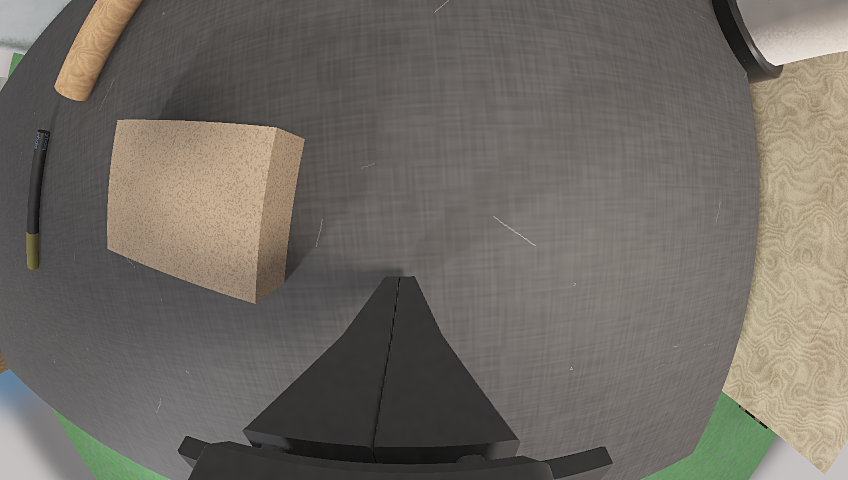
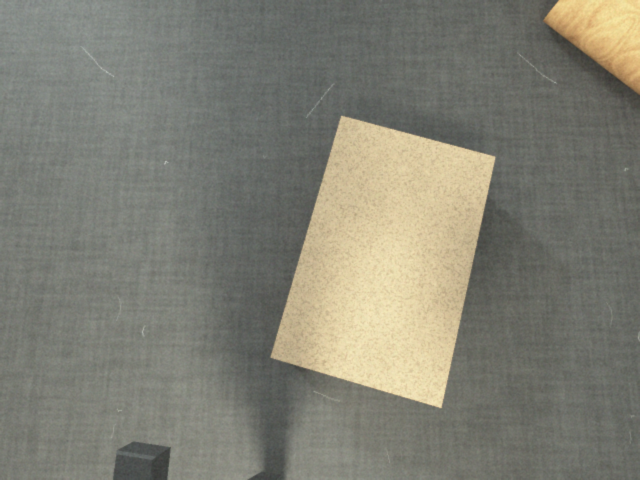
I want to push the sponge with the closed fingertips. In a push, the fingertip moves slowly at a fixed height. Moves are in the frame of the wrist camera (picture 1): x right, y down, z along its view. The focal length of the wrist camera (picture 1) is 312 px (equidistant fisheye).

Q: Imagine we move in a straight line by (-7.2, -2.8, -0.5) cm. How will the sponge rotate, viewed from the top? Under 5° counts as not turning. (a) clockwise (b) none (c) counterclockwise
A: b

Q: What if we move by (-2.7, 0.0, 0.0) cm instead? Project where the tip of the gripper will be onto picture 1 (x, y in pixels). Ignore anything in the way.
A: (340, 283)
